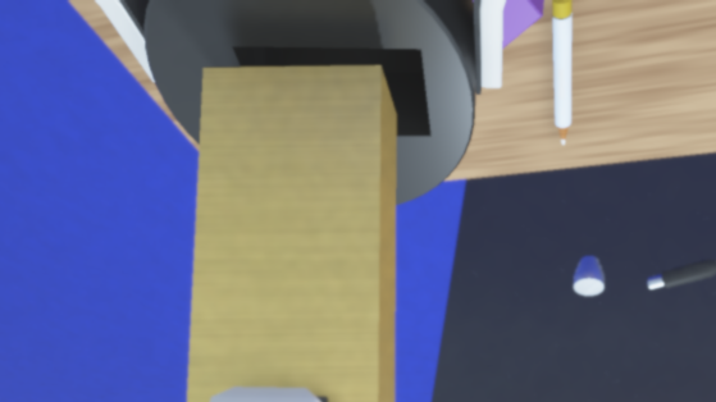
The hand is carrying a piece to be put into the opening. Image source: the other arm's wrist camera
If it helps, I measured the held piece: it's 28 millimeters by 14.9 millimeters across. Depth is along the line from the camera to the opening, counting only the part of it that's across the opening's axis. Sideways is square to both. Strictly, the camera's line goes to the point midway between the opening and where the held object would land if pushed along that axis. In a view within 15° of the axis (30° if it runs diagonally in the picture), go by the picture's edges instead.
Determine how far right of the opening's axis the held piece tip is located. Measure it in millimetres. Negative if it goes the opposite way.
-5.2
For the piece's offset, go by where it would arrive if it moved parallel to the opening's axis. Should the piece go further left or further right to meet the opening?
right
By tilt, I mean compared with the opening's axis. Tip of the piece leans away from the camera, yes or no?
No
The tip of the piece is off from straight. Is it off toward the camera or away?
toward
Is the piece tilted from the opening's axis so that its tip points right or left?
Left
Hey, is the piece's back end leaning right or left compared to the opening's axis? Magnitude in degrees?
10° right
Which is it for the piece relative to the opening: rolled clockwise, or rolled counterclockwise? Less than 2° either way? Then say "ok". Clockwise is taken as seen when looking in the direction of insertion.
ok
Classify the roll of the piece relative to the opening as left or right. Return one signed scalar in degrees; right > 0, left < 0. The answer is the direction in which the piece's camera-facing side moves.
0
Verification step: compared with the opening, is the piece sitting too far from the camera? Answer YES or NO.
NO
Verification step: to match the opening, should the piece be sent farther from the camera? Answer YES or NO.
YES
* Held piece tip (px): (307, 91)
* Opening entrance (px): (339, 95)
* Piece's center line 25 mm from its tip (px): (303, 233)
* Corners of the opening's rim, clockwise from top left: (231, 46), (421, 49), (431, 136), (269, 134)
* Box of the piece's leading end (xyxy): [203, 63, 396, 115]
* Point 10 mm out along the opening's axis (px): (330, 134)
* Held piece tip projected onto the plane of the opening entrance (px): (310, 76)
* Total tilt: 21°
